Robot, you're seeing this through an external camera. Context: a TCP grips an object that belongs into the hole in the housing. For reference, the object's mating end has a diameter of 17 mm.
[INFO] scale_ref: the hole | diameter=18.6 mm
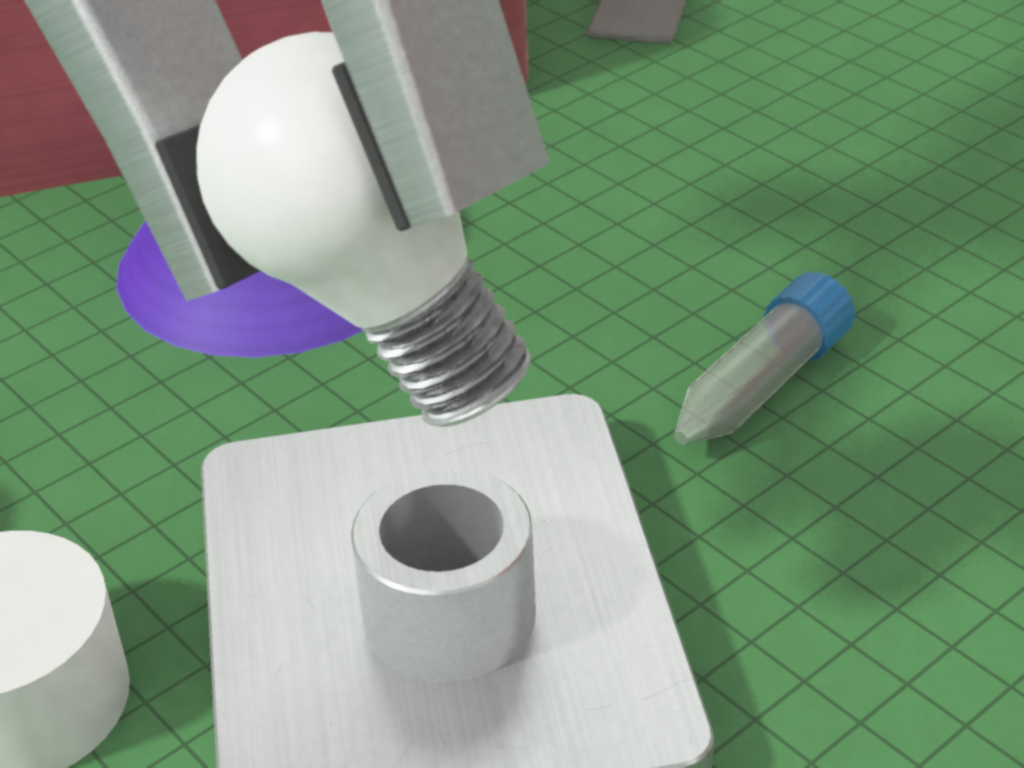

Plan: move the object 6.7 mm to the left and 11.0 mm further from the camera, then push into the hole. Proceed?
Not yet. Swing the object's top 28° to the right and 14° nearer to the camera, pivoting on its lower end. Then make that move, and slide it straight in.

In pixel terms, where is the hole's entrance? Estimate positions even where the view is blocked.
(441, 526)

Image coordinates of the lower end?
(479, 388)

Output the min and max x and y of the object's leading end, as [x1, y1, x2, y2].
[429, 350, 529, 426]

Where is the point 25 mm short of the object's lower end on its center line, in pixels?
(375, 235)

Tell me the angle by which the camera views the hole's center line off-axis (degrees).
46

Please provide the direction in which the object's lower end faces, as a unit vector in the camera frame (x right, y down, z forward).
[0.51, 0.76, 0.39]

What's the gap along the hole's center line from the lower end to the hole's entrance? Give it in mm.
35.0 mm

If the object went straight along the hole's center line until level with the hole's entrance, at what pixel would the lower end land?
(491, 576)
